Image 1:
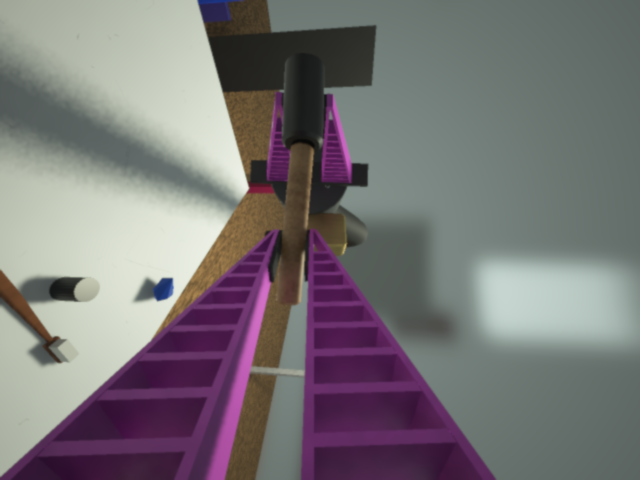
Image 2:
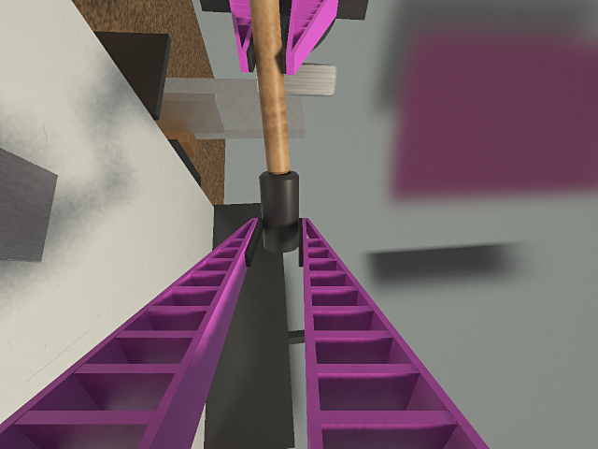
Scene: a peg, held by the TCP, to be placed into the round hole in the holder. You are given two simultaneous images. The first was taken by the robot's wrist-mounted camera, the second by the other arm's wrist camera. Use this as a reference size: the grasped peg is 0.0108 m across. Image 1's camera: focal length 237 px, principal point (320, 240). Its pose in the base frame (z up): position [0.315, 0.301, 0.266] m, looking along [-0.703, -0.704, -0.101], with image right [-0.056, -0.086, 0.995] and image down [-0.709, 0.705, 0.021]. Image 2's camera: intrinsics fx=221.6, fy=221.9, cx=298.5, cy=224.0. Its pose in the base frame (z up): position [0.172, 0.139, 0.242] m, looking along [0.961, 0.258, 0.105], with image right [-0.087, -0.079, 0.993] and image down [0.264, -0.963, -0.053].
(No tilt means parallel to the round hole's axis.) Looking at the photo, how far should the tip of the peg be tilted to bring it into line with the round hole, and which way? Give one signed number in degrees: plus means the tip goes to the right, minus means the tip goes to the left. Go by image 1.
-3°
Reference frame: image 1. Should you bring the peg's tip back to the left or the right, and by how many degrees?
The left, 3°
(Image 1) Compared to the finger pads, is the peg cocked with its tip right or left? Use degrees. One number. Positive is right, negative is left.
+5
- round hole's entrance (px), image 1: (303, 145)
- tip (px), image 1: (302, 147)
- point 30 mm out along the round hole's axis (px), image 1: (301, 207)
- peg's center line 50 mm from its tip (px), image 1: (292, 251)
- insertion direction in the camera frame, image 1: [0.02, -0.99, 0.11]
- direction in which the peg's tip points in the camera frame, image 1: [0.08, -0.99, 0.12]
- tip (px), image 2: (278, 172)
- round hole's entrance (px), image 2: (280, 172)
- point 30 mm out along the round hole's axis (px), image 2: (277, 102)
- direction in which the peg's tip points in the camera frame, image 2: [0.05, 0.92, 0.39]
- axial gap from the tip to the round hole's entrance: 0.4 mm
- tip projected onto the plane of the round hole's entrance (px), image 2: (278, 173)
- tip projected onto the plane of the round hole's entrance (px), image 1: (302, 146)
